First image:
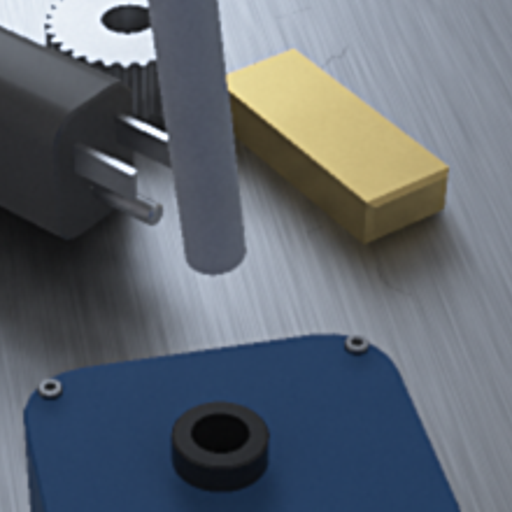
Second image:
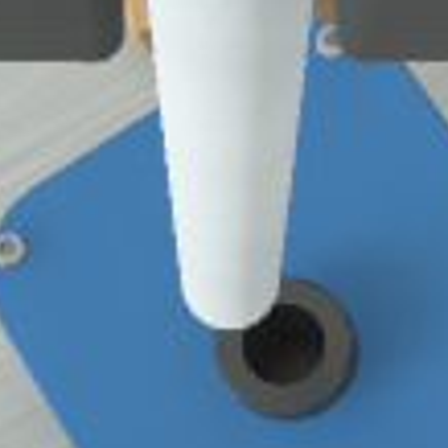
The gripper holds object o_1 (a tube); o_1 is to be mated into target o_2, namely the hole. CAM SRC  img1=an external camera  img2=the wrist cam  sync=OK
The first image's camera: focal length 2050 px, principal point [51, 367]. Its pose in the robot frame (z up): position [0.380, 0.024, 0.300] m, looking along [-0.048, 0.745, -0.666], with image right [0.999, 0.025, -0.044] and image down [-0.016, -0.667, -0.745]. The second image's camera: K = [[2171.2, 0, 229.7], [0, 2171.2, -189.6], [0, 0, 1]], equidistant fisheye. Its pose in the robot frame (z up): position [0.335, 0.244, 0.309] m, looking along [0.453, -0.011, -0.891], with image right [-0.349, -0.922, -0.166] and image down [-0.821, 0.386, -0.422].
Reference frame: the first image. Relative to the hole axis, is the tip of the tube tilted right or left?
Right

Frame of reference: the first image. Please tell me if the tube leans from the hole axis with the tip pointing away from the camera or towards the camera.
Away

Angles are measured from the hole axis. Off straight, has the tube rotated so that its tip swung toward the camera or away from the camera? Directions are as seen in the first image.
Away from the camera
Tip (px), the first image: [215, 252]
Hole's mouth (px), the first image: [220, 433]
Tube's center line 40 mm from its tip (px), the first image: [188, 45]
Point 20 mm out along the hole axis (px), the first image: [221, 337]
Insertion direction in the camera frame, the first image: [0.04, 0.75, 0.67]
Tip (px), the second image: [230, 281]
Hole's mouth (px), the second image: [283, 344]
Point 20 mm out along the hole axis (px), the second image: [255, 306]
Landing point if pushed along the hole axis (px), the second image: [285, 354]
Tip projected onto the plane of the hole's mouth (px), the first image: [213, 432]

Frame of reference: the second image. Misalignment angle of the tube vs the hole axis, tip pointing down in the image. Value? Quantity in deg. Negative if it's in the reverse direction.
-3
